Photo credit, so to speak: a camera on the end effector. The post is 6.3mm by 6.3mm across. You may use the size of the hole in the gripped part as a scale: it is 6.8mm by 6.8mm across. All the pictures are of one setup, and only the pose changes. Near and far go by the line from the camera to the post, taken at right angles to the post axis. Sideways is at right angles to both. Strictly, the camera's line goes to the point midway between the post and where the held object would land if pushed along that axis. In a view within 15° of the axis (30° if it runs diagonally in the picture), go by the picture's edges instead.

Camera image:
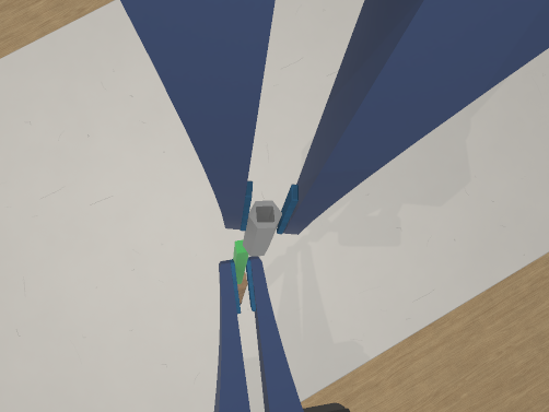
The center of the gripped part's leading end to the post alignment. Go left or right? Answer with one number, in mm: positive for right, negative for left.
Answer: -6.3

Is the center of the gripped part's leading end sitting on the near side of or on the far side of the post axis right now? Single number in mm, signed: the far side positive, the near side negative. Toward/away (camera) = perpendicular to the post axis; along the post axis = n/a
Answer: 2.3

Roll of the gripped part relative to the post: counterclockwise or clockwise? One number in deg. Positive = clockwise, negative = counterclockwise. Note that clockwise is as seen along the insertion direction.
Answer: 7

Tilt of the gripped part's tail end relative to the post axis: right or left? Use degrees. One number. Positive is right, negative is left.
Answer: 0
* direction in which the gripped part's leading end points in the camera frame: [0.00, 0.40, 0.92]

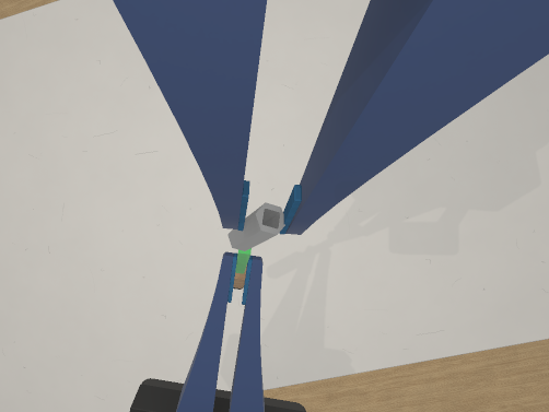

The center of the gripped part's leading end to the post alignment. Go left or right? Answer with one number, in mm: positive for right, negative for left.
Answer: 2.8

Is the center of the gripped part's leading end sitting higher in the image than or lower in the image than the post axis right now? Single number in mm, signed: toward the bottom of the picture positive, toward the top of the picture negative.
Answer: -2.2

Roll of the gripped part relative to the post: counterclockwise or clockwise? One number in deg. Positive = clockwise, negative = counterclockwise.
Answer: 3

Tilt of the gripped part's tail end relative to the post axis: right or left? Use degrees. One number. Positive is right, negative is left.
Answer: 17
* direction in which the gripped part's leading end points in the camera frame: [-0.28, 0.26, 0.92]

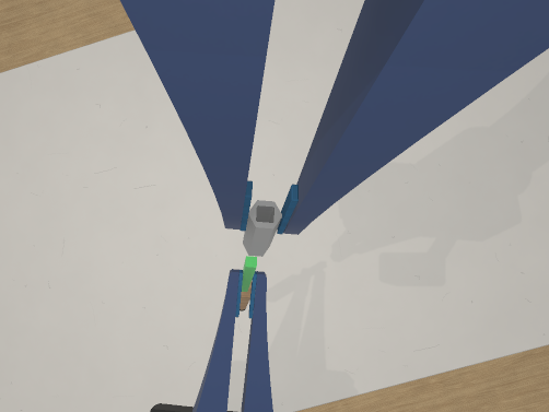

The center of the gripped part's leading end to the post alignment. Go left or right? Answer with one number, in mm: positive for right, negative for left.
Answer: 0.0

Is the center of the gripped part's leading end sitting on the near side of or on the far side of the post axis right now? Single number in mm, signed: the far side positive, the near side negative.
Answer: 0.0

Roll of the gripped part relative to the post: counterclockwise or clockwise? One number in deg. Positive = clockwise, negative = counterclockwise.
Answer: 0

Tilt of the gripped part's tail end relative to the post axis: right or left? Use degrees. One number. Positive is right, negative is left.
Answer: 0
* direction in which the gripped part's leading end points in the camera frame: [0.00, 0.40, 0.92]

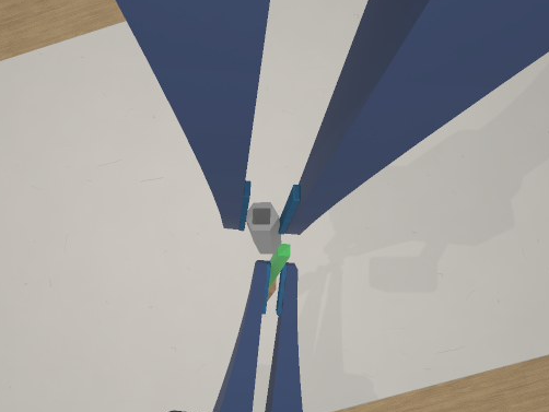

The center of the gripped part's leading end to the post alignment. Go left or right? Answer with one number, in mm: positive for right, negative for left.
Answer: 8.6

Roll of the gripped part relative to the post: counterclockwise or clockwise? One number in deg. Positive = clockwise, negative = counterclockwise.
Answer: 0

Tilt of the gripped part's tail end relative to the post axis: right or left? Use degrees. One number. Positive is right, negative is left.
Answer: -9
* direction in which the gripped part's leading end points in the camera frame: [0.20, 0.35, 0.92]

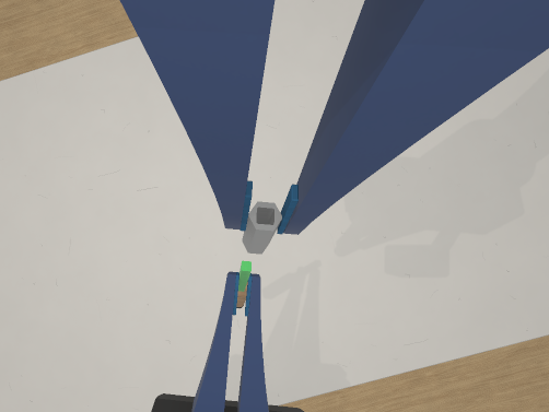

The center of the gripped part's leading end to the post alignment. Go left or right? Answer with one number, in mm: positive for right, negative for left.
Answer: -1.2

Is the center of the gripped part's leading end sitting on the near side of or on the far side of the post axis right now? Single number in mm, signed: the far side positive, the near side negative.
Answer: -0.6

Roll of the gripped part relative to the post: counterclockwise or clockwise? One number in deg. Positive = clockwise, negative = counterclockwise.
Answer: 0

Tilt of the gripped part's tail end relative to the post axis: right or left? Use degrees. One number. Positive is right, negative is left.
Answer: 1
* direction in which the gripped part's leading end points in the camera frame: [0.00, 0.35, 0.94]

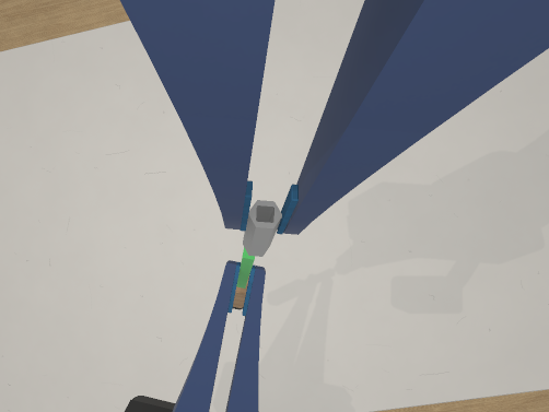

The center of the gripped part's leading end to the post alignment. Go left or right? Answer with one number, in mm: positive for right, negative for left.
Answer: -2.2

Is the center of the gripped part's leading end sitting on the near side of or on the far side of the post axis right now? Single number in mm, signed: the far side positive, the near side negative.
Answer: 0.9

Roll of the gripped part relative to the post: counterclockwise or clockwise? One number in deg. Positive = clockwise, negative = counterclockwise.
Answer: -6

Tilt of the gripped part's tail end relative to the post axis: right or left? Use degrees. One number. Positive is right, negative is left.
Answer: 0
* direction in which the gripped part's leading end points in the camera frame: [0.00, 0.40, 0.92]

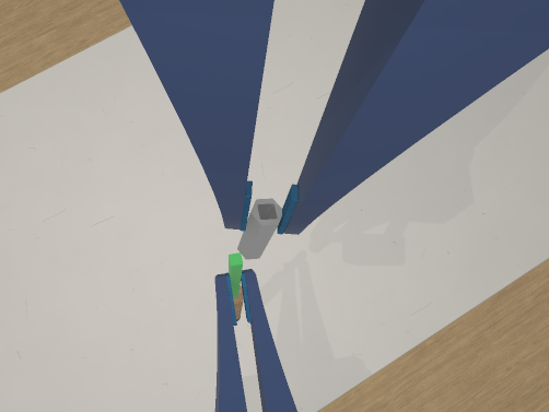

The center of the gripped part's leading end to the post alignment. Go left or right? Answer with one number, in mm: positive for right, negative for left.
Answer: -6.5

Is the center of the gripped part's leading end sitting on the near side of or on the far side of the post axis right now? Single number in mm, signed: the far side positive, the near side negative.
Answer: 2.2

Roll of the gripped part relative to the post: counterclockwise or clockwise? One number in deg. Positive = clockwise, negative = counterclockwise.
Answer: 3

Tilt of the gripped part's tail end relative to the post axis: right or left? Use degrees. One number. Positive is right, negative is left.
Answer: 6
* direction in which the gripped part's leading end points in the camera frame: [-0.10, 0.47, 0.88]

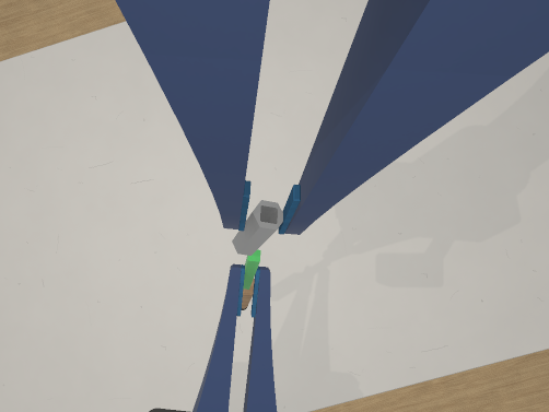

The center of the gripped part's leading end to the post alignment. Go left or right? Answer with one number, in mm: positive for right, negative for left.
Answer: 5.8

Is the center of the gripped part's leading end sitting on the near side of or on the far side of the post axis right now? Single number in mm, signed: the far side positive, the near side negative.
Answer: 0.2

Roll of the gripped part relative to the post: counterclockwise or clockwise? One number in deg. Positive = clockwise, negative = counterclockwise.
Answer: 0

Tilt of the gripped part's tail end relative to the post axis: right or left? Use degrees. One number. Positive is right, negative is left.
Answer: 11
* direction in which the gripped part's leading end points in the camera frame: [-0.19, 0.38, 0.91]
